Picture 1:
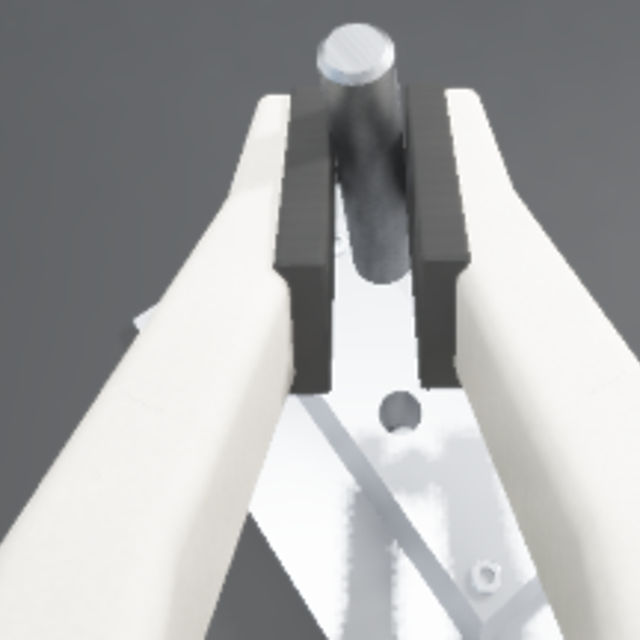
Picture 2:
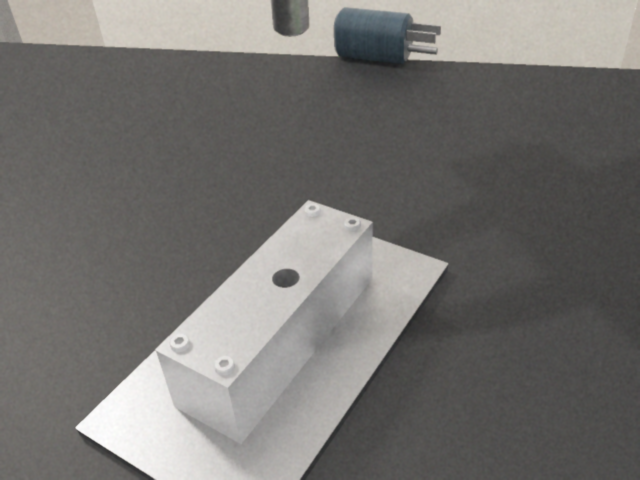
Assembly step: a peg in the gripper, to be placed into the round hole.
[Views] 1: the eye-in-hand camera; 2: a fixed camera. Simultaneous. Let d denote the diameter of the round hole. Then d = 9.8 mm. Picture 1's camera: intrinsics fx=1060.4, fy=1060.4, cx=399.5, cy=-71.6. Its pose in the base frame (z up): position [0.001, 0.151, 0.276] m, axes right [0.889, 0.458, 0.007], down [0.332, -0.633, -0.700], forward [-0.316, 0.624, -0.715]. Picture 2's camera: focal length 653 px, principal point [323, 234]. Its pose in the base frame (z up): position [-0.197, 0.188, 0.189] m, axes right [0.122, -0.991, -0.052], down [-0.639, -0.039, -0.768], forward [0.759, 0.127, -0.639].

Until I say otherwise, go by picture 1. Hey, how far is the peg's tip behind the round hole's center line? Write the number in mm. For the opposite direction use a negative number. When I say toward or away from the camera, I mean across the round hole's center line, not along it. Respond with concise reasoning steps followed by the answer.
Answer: Picture 1: lower end at [383, 259], round hole at [400, 412]
Picture 2: lower end at [291, 30], round hole at [285, 278]
Let g be the gap along the axis, d the offset away from picture 1's camera, and s the offset to the right in picture 1
s ≈ -3.2 mm
In picture 1 it looks 21.7 mm out along the axis: 0.34 g + 0.94 d + 0.02 s = 21.7
In picture 2 it looks 63.5 mm out along the axis: 0.73 g - 0.15 d + 0.67 s = 63.5
Solving: g = 88.1 mm, d = -8.7 mm
Answer: -8.7

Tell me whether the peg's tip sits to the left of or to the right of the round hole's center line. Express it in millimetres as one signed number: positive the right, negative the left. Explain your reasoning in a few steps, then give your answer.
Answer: Lower end at [383, 259], round hole at [400, 412]
Gap along the axis ≈ 88.2 mm
Pushed straight in, it lands at [385, 454]
Its miss has a component of 14.8 px to the left
Scale that way ≈ 4.59 px/mm
Offset = 14.8 / 4.59 = 3.2 mm
Answer: -3.2

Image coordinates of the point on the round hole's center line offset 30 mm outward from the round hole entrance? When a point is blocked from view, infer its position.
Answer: [401, 356]

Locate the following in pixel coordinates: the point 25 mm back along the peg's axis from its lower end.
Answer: [371, 172]

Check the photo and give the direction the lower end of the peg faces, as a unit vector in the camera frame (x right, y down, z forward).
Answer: [0.05, 0.70, 0.71]

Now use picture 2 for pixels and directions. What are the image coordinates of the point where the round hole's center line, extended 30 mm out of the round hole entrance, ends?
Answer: [277, 209]

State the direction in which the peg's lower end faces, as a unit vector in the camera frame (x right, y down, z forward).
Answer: [0.04, 0.73, 0.68]

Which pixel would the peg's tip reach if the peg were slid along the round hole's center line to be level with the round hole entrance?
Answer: [312, 277]

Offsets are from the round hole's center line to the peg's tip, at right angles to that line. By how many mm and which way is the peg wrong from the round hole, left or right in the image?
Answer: 9.3 mm right
